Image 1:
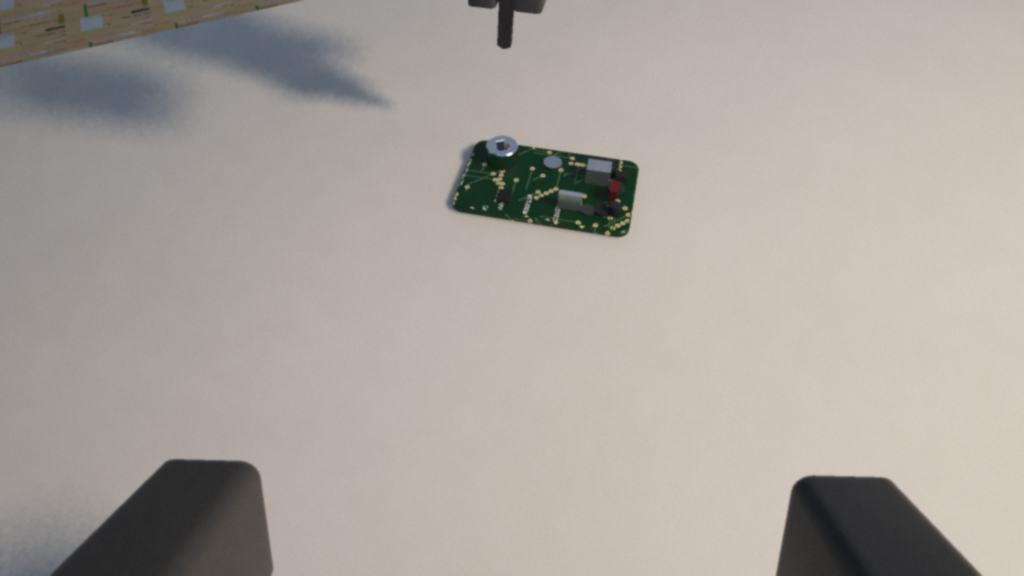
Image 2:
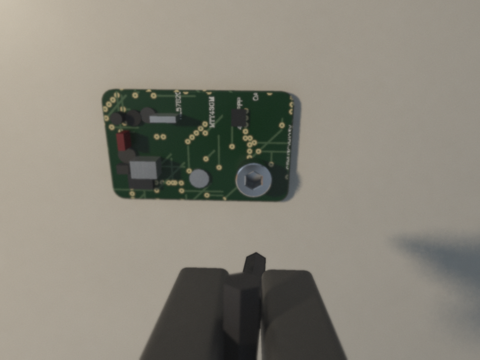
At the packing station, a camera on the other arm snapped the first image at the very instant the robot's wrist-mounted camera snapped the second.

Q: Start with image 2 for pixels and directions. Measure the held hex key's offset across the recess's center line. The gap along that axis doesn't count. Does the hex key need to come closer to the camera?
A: Yes.
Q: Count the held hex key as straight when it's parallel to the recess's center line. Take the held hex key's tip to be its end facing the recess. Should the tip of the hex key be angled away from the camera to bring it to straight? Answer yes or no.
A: no
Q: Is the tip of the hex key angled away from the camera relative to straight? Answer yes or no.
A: yes
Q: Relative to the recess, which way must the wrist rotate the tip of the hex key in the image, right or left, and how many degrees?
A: Left, 5 degrees
